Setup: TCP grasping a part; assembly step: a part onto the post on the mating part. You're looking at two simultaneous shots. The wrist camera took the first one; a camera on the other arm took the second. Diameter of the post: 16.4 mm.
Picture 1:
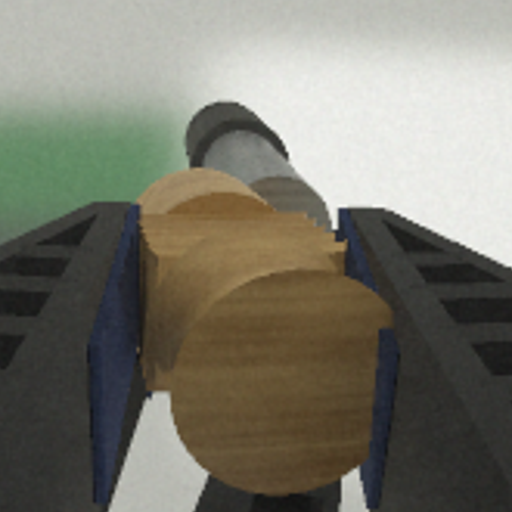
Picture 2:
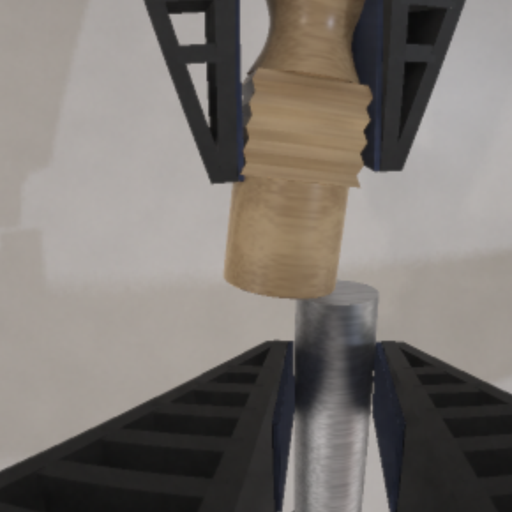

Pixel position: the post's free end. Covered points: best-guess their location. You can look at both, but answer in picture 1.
(276, 231)

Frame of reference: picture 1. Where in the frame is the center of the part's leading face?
(196, 240)

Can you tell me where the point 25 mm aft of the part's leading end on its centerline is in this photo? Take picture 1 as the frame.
(228, 289)

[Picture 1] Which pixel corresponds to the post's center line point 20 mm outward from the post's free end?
(296, 265)

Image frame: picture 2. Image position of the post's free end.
(337, 291)

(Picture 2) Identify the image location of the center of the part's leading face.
(279, 282)

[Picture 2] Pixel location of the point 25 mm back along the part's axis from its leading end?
(295, 148)

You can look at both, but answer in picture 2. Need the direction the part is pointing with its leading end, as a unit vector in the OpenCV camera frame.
[-0.13, 0.97, 0.19]

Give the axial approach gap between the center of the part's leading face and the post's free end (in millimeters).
3 mm

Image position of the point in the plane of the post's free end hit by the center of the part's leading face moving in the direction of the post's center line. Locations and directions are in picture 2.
(279, 296)

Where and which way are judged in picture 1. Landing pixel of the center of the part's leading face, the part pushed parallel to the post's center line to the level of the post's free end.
(195, 236)

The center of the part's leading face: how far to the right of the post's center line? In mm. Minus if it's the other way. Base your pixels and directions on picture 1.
-12

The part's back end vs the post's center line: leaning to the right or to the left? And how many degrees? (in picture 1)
right, 7°

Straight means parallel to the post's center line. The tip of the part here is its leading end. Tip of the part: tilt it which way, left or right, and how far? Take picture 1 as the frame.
7° to the right

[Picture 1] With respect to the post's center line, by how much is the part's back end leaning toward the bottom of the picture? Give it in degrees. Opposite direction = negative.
0

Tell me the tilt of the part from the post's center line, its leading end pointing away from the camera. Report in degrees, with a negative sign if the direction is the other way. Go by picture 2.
-2

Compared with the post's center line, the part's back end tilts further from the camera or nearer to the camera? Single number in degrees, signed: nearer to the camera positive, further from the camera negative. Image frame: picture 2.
-2
